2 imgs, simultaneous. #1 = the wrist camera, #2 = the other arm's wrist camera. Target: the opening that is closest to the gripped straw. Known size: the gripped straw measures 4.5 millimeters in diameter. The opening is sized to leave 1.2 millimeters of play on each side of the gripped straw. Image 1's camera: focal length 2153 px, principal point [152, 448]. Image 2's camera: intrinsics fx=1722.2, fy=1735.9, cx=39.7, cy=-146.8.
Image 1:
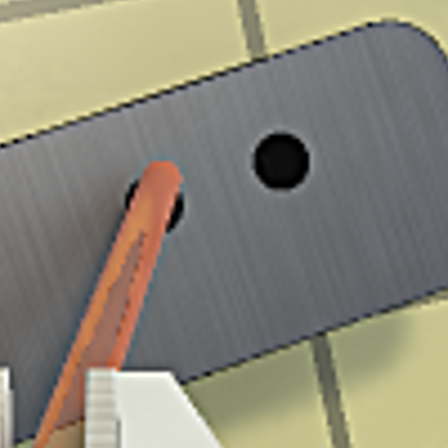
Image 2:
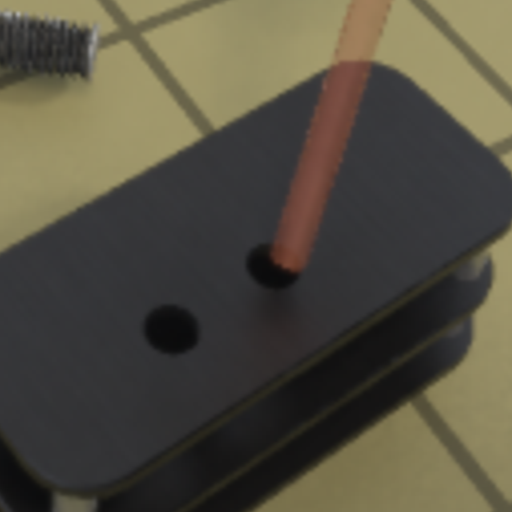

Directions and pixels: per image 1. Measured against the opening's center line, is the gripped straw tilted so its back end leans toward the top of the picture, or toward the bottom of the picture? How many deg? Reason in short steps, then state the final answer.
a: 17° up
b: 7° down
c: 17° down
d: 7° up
Tip at [161, 179]
50 mm back along its center line: [119, 294]
If it were straight, that would be at [282, 132]
The difference has a component of 160.7 px toward the bottom of the picture
At about 10.78 px/mm, that's 160.7 / 10.78 = 14.9 mm
Its back end leans asin(14.9 / 50) = 17° that way, so its tip points toward the top of the picture
Answer: c
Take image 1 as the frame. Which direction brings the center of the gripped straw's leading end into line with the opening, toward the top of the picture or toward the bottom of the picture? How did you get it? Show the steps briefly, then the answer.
Tip at [161, 179], opening at [154, 205]
Gap along the axis ≈ 4.8 mm
Pushed straight in, it lands at [152, 183]
Its miss has a component of 22.1 px toward the top of the picture
Scale that way ≈ 8.54 px/mm
Offset = 22.1 / 8.54 = 2.6 mm
Answer: down
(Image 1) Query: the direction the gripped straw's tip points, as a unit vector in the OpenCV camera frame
[0.08, -0.33, 0.94]
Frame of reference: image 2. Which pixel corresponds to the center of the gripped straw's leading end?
[288, 259]
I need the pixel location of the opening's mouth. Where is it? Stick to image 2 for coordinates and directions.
[273, 265]
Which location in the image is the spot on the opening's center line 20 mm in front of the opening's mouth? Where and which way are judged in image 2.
[294, 164]
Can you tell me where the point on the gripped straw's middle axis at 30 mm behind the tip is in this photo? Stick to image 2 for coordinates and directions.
[358, 40]
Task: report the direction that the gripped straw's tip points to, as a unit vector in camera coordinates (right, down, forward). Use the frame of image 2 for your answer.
[-0.23, 0.92, 0.32]
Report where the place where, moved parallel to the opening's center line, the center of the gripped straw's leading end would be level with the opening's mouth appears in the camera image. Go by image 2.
[283, 282]
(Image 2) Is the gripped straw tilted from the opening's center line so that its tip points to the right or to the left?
left
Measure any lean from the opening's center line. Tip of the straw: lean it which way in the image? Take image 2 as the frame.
Right
